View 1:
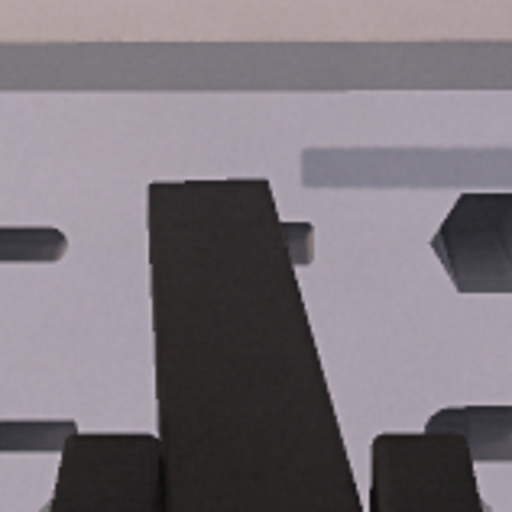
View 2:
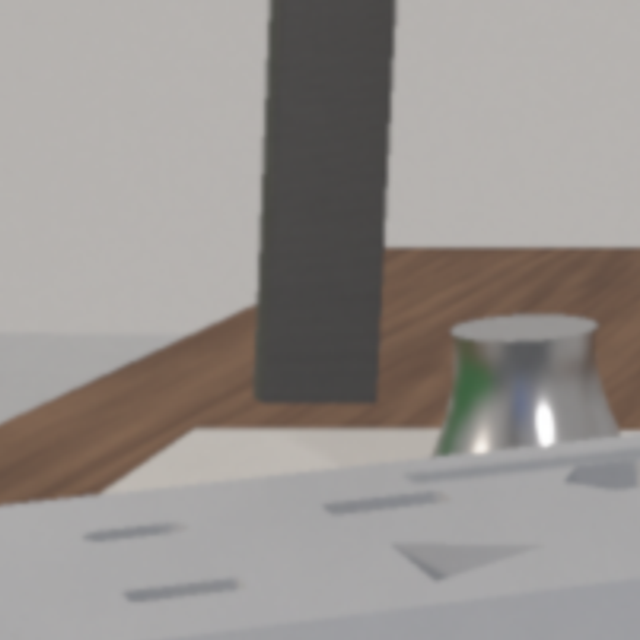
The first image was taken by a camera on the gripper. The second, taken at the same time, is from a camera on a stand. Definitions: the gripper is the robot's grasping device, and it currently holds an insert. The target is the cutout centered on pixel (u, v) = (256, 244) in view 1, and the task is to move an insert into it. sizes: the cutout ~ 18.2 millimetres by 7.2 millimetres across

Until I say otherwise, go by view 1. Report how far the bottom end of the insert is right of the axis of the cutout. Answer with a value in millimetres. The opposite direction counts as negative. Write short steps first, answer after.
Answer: Tip at [208, 201], cutout at [256, 244]
Gap along the axis ≈ 13.6 mm
Pushed straight in, it lands at [212, 167]
Its miss has a component of 48.0 px left
Scale that way ≈ 6.48 px/mm
Offset = 48.0 / 6.48 = 7.4 mm
=> -7.4
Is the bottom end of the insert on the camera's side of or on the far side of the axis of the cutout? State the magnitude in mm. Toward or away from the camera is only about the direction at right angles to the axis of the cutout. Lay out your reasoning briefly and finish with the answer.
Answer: View 1: tip at [208, 201], cutout at [256, 244]
View 2: tip at [314, 399], cutout at [387, 502]
Let g be the gap along the axis, d the offset away from view 1's camera, and s the offset to the right in view 1
s ≈ -7.4 mm
In view 1 it looks -5.9 mm out along the axis: 0.41 g + 0.91 d + 0.04 s = -5.9
In view 2 it looks 15.7 mm out along the axis: 0.97 g - 0.23 d + 0.05 s = 15.7
Solving: g = 13.6 mm, d = -12.3 mm
=> 12.3 mm to the camera's side
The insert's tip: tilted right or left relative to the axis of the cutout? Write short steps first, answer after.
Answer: Tip at [208, 201]
50 mm back along its center line: [237, 377]
If it were straight, that would be at [189, 379]
The difference has a component of 47.6 px right
At about 9.26 px/mm, that's 47.6 / 9.26 = 5.1 mm
Its rear end leans asin(5.1 / 50) = 6° that way, so its tip points left
=> left
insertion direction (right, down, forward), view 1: [0.00, -0.22, 0.98]
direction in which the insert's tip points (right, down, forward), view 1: [-0.10, -0.22, 0.97]
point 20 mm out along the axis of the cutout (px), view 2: [380, 366]
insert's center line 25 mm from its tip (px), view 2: [322, 230]
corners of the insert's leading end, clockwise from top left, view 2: [251, 395], [366, 395], [378, 403], [261, 403]
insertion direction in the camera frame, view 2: [0.05, 0.98, 0.20]
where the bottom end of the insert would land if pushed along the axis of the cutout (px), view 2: [320, 489]
